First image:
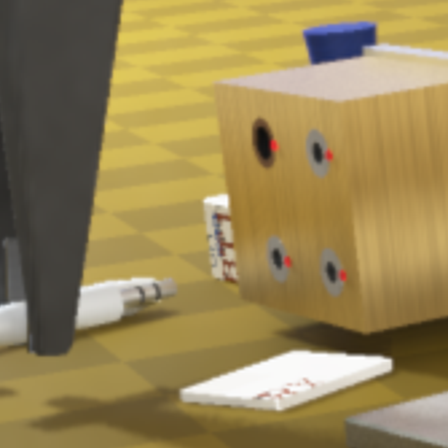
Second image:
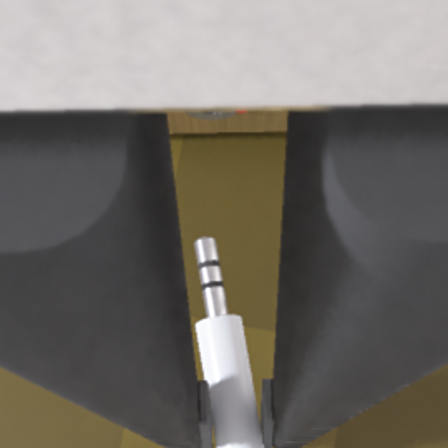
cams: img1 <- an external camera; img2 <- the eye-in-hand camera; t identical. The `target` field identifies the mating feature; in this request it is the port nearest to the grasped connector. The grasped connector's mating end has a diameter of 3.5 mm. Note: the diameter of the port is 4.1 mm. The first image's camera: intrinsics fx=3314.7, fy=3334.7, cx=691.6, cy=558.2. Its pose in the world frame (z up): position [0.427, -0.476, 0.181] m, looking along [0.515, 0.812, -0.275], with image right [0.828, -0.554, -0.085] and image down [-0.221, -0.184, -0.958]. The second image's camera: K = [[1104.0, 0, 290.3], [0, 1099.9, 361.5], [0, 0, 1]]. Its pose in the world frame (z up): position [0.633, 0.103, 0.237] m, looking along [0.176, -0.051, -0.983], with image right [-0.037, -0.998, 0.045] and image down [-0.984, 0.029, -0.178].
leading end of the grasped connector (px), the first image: [174, 286]
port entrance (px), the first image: [277, 258]
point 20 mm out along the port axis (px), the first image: [184, 277]
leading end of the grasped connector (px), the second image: [204, 238]
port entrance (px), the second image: [211, 108]
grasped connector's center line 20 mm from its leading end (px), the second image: [224, 357]
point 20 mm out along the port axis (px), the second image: [214, 225]
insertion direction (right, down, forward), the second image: [-0.04, -0.98, 0.18]
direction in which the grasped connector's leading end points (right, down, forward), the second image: [-0.18, -0.97, 0.17]
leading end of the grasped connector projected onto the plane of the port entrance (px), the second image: [201, 113]
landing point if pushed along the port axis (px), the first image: [274, 266]
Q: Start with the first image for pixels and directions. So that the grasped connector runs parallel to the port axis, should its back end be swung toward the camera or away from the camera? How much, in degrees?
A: away, 8 degrees
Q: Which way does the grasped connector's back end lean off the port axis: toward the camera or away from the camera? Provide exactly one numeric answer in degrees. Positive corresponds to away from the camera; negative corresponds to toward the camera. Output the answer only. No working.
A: -8
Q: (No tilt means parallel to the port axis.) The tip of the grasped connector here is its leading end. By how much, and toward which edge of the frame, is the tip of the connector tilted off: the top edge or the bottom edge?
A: 2° toward the top edge
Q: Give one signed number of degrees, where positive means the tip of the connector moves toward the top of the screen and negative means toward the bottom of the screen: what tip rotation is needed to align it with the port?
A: -2
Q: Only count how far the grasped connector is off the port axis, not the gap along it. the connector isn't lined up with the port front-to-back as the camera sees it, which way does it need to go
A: forward, toward the camera
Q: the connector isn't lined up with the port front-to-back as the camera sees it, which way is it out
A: back, away from the camera
